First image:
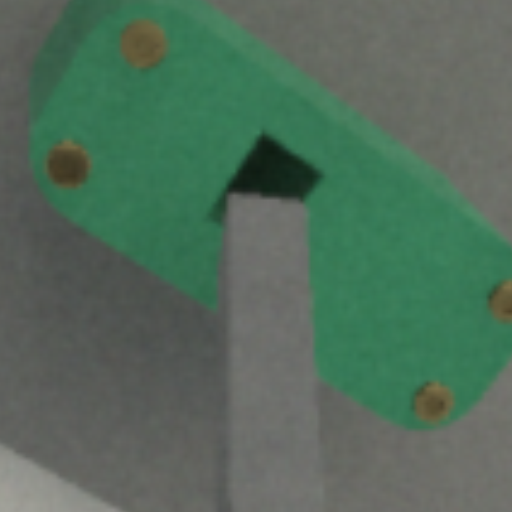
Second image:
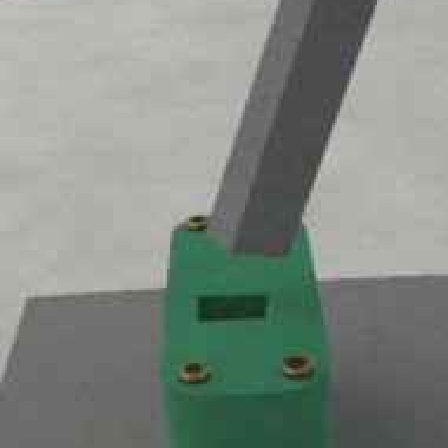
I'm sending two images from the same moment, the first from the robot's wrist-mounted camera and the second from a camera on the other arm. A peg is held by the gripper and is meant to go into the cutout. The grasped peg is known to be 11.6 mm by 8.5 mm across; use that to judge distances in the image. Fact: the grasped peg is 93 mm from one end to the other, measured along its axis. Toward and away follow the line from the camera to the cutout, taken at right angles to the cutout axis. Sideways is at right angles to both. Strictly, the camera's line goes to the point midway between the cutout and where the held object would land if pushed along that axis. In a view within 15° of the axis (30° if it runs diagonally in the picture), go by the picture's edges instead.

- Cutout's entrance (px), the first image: [264, 196]
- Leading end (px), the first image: [259, 240]
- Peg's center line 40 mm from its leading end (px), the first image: [266, 488]
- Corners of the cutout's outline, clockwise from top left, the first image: [262, 132], [323, 174], [266, 257], [206, 217]
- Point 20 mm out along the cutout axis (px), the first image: [289, 243]
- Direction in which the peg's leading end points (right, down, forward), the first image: [-0.04, -0.76, 0.65]
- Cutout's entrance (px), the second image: [233, 306]
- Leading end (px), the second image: [246, 245]
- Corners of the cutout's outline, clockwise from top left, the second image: [199, 295], [267, 292], [269, 317], [198, 321]
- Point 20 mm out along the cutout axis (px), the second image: [227, 200]
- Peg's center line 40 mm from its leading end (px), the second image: [323, 16]
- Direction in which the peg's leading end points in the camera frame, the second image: [-0.30, 0.83, 0.46]
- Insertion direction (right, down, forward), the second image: [0.04, 0.81, 0.59]
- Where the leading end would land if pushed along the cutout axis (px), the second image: [249, 307]
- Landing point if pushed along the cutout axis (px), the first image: [246, 212]

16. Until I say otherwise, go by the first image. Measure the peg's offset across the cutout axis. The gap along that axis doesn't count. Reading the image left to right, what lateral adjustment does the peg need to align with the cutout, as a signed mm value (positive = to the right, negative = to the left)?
+3 mm

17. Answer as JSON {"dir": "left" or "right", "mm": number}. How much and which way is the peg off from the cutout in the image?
{"dir": "left", "mm": 3}

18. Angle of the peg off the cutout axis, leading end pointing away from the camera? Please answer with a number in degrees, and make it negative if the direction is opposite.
-15

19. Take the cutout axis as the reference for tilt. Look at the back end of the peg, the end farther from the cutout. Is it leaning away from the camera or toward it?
Away

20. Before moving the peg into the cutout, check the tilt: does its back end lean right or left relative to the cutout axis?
Left

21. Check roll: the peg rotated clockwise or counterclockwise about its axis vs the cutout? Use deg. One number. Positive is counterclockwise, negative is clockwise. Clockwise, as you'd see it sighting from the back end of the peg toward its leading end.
28

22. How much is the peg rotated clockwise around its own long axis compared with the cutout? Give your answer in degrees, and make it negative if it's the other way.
-28

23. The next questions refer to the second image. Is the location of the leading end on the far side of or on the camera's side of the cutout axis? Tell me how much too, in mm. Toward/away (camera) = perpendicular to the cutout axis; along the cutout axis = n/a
Camera's side, 1 mm
